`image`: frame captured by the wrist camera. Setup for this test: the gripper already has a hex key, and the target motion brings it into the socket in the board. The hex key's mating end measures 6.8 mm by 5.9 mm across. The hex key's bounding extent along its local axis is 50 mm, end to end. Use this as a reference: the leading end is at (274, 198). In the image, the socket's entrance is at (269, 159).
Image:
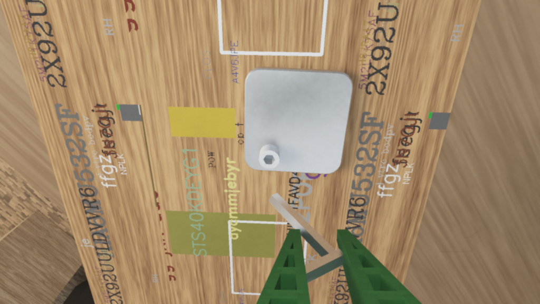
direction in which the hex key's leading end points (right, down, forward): [-0.49, -0.42, 0.76]
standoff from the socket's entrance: 0.0437 m
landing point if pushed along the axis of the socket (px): (275, 159)

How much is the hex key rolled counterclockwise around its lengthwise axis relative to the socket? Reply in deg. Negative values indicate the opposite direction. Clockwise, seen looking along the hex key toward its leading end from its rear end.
3.8

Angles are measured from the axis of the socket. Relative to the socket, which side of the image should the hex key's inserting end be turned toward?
Right

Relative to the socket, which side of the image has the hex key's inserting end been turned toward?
Left

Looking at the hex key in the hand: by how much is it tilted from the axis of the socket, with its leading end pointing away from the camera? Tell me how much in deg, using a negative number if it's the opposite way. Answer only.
-1.3

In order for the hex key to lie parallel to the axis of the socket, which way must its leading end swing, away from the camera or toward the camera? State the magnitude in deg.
away, 1.3 degrees
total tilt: 32.3 degrees
